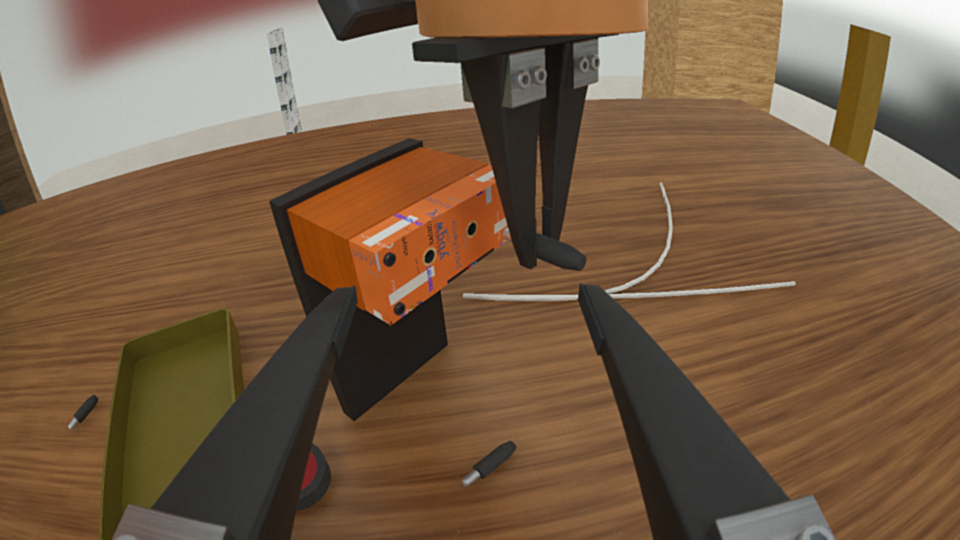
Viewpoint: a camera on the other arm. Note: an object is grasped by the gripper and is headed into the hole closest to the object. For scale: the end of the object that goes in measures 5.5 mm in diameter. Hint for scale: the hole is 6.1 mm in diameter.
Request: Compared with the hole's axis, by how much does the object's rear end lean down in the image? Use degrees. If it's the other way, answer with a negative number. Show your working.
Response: Tip at (505, 233)
30 mm back along its center line: (562, 255)
If it were straight, that would be at (565, 254)
The difference has a component of 1.6 px down in the image
At about 2.52 px/mm, that's 1.6 / 2.52 = 0.6 mm
Its rear end leans asin(0.6 / 30) = 1° that way, so its tip points up in the image
Answer: 1
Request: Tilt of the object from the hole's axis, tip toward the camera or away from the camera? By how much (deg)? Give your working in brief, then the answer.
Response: Tip at (505, 233)
30 mm back along its center line: (562, 255)
If it were straight, that would be at (565, 254)
The difference has a component of 2.1 px toward the camera
At about 1.02 px/mm, that's 2.1 / 1.02 = 2.1 mm
Its rear end leans asin(2.1 / 30) = 4° that way, so its tip points away from the camera
Answer: 4° away
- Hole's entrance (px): (471, 229)
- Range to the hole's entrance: 21.0 cm
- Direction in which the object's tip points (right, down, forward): [-0.72, -0.34, 0.60]
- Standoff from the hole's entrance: 17.1 mm
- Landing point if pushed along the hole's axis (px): (474, 222)
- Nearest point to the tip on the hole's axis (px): (502, 240)
